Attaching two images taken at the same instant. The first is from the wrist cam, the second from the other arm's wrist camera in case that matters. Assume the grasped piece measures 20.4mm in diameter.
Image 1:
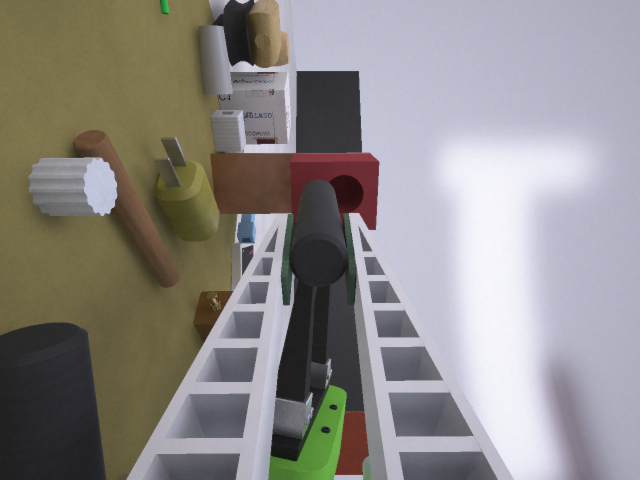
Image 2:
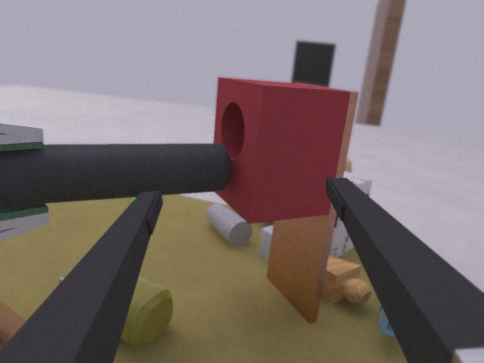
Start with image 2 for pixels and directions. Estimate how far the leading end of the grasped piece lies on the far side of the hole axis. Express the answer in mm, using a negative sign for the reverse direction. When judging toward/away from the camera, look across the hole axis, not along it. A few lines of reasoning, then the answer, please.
Image 2: tip at [222, 167], hole at [232, 131]
Image 1: tip at [318, 195], hole at [343, 194]
Let g be the gap along the axis, d the offset away from image 2's camera, and s the offset downward in image 2
s ≈ 15.1 mm
In image 2 it looks 3.9 mm out along the axis: 0.91 g + 0.42 d - 0.02 s = 3.9
In image 1 it looks -3.8 mm out along the axis: 0.23 g - 0.97 d - 0.05 s = -3.8
Solving: g = 2.9 mm, d = 3.8 mm
=> +3.8
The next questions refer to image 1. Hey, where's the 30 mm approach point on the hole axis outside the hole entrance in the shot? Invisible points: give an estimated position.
[347, 207]
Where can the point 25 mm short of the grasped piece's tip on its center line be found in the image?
[318, 206]
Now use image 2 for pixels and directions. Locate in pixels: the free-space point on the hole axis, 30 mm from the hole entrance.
[160, 130]
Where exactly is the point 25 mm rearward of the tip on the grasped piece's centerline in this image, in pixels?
[164, 169]
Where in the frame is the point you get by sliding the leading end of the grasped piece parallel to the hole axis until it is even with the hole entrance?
[229, 166]
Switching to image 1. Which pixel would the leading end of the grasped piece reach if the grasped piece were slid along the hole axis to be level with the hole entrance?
[318, 194]
